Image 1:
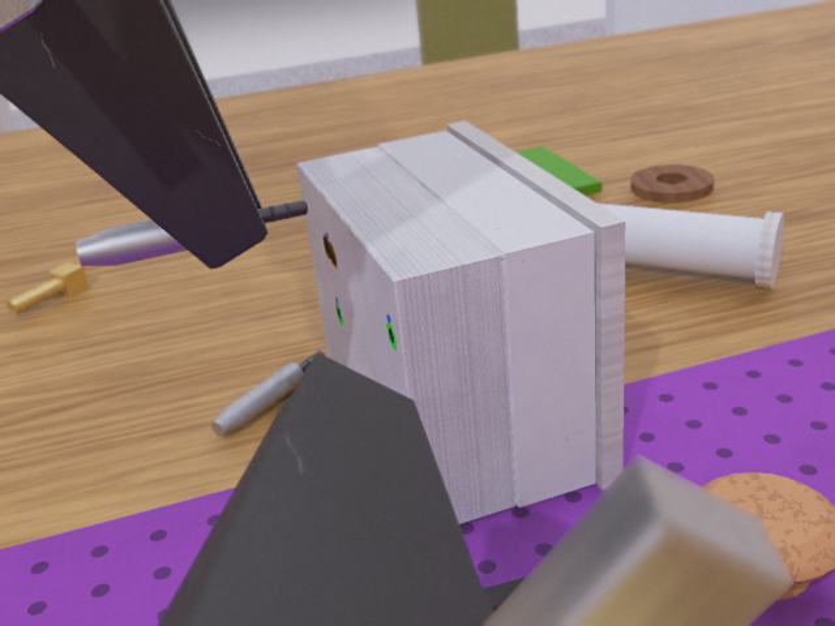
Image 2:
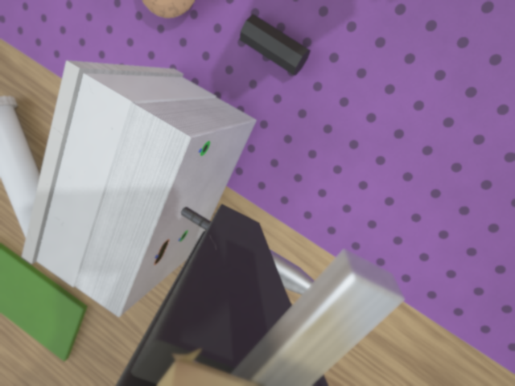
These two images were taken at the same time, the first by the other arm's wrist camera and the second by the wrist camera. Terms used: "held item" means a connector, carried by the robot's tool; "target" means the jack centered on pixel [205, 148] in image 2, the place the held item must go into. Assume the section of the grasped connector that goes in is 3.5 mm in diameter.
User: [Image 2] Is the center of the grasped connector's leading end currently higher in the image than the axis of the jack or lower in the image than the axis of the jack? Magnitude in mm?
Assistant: Lower, 24.1 mm
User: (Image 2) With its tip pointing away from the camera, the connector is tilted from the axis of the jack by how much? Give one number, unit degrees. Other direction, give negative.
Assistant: 1
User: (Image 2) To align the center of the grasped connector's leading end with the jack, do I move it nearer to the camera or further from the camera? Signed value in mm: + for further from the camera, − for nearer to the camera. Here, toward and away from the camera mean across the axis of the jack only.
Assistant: 24.1
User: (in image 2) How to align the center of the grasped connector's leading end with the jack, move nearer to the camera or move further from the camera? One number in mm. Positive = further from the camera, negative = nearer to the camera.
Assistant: 24.1
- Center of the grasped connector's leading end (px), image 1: [306, 206]
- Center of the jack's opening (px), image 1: [391, 335]
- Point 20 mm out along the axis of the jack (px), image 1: [310, 356]
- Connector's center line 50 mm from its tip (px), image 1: [81, 253]
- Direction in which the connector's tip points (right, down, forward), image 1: [0.93, -0.23, 0.28]
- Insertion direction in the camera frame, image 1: [0.94, -0.24, 0.26]
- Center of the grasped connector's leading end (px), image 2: [182, 210]
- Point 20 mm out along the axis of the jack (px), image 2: [245, 172]
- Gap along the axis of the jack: 13.3 mm
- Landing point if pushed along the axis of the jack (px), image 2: [151, 190]
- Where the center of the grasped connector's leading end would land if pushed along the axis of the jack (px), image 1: [361, 195]
